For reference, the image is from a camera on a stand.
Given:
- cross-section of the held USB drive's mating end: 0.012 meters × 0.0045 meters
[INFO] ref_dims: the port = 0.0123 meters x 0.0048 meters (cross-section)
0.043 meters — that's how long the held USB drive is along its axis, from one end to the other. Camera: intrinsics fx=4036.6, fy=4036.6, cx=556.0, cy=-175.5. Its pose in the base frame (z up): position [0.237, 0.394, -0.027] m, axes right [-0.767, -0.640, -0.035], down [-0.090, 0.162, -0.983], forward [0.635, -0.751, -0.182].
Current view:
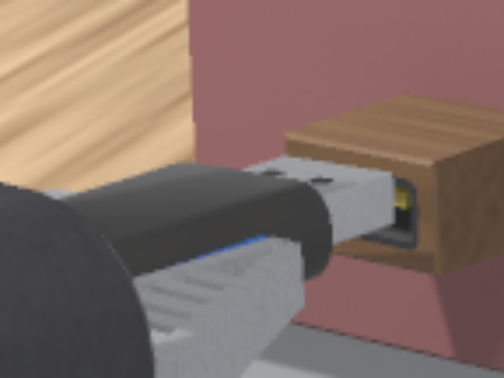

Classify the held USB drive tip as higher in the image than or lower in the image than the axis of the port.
higher
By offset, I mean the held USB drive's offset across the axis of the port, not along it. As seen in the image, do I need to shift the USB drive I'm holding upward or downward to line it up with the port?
downward
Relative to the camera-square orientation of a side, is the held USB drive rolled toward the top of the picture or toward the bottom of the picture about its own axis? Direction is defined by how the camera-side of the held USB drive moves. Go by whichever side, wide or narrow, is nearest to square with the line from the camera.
down
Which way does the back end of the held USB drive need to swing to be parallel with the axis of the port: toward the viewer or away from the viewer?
away
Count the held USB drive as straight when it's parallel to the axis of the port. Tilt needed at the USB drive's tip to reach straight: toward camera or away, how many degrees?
Toward, 5°
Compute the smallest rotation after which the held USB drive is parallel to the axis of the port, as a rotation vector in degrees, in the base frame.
[-2, 0, -4]
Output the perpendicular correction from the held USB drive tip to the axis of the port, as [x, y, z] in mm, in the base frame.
[1.5, 0.0, -2.5]
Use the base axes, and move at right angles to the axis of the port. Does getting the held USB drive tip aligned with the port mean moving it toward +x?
yes
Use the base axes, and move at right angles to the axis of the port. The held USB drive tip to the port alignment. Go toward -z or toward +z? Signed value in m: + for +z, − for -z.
-0.0025
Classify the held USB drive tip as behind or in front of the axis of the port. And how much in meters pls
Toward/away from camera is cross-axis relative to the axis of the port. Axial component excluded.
0.0023 m in front
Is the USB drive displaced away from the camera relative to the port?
No
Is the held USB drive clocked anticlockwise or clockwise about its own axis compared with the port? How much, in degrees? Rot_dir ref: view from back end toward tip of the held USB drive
0 degrees
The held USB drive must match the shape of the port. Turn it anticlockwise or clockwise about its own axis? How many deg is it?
0 degrees
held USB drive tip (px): (339, 189)
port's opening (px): (358, 204)
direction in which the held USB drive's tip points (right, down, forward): [0.58, -0.13, 0.80]
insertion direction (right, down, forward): [0.64, -0.16, 0.75]
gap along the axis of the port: 0.0039 m
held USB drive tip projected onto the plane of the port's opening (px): (369, 178)
